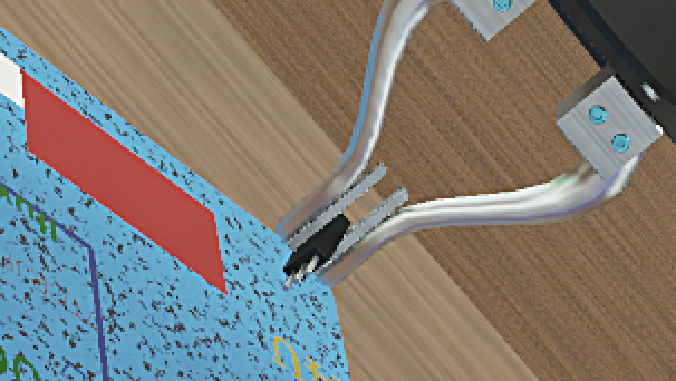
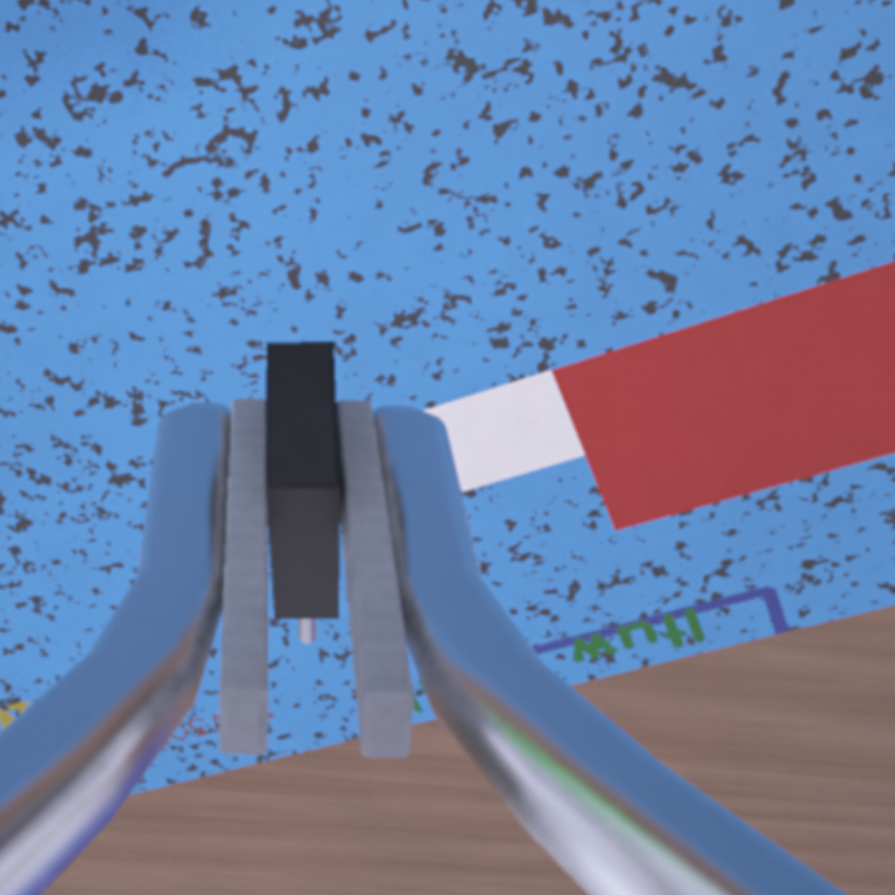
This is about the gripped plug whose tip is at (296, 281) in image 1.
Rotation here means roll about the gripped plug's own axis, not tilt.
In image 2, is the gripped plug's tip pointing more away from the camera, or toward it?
away
